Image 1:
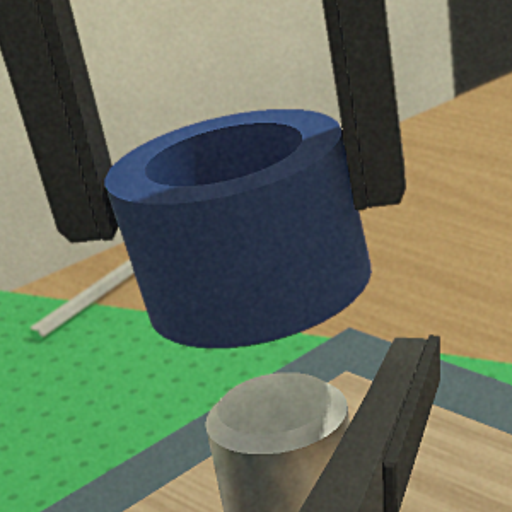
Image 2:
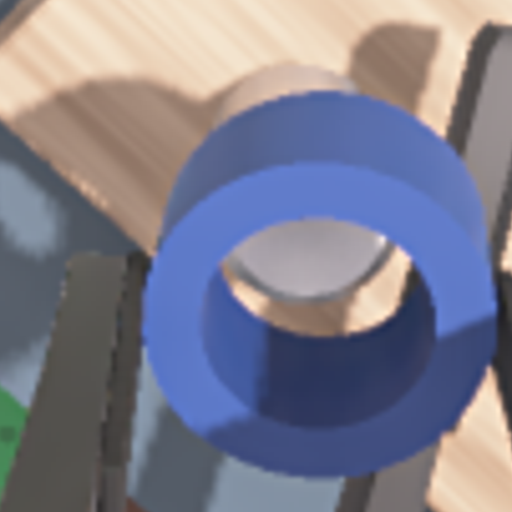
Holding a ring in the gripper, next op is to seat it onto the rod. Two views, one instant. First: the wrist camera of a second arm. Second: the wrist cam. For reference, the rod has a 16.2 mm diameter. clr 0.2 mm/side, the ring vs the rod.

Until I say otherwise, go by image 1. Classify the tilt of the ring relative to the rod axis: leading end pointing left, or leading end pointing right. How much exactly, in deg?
Right, 5°
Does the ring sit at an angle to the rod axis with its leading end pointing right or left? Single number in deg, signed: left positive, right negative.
-5
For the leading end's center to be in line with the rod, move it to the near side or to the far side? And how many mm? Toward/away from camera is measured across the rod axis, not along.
Near side, 4 mm
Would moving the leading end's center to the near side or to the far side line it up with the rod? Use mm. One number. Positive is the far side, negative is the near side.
-4
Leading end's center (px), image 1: (261, 291)
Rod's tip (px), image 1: (274, 402)
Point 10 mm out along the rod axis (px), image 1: (261, 324)
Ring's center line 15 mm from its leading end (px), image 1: (227, 166)
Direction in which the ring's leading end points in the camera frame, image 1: [0.16, 0.85, 0.51]
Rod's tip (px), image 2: (308, 225)
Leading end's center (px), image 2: (322, 240)
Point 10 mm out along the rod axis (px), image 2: (316, 271)
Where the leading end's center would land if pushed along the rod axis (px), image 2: (312, 185)
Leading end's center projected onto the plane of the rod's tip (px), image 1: (277, 385)
